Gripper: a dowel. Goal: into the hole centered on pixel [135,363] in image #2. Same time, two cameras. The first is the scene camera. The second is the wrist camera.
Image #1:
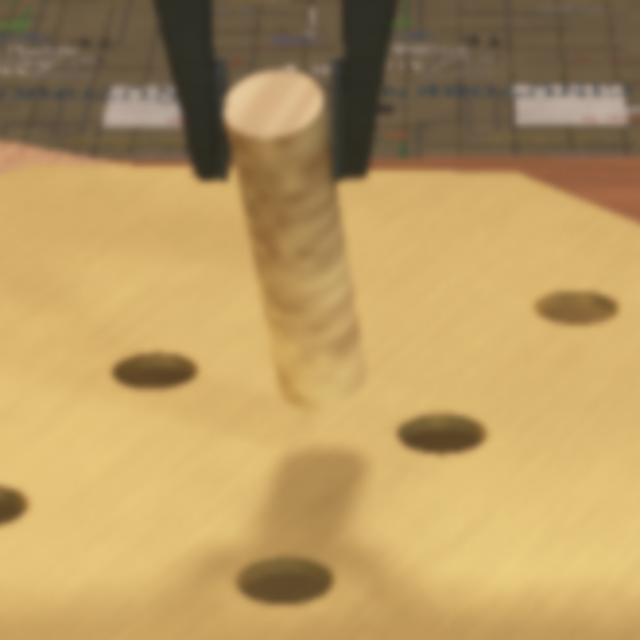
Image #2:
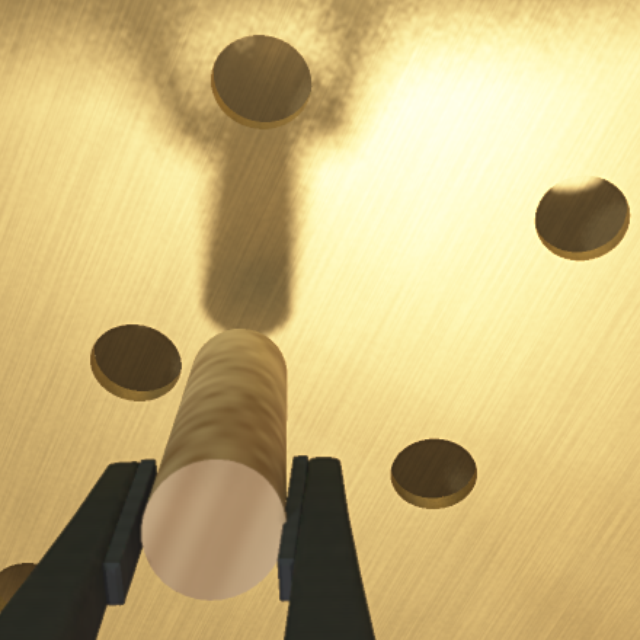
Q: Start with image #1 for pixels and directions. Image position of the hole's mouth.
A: (442, 433)
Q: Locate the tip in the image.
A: (322, 378)
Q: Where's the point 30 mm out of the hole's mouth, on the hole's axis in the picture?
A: (443, 229)
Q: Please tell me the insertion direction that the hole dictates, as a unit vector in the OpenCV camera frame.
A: [0.02, 0.85, 0.53]
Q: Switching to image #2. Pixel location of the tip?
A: (239, 376)
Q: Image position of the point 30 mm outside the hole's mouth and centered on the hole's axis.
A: (78, 518)
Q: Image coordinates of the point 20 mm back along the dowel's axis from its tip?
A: (231, 426)
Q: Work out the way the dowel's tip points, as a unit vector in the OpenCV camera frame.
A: [-0.11, -0.03, 0.99]
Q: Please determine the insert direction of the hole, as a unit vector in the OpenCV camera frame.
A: [-0.01, -0.36, 0.93]
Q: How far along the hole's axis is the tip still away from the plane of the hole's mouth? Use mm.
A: 11.0 mm
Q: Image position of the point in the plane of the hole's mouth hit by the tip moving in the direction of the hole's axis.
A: (249, 328)
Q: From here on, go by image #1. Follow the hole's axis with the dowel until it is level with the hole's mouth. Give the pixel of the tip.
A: (323, 451)
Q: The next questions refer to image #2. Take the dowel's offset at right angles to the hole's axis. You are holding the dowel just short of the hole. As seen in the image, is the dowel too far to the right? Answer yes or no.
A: Yes
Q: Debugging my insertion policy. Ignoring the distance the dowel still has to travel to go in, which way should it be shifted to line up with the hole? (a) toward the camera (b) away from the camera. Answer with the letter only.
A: b
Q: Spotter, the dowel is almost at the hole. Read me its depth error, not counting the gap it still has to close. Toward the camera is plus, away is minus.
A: +10.2 mm
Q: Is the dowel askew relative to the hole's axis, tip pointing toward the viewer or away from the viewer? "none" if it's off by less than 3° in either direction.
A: away
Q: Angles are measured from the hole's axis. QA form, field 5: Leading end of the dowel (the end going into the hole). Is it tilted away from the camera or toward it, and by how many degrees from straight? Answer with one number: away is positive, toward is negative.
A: 20.2°
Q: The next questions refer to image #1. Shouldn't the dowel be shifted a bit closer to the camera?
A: No
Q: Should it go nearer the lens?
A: No
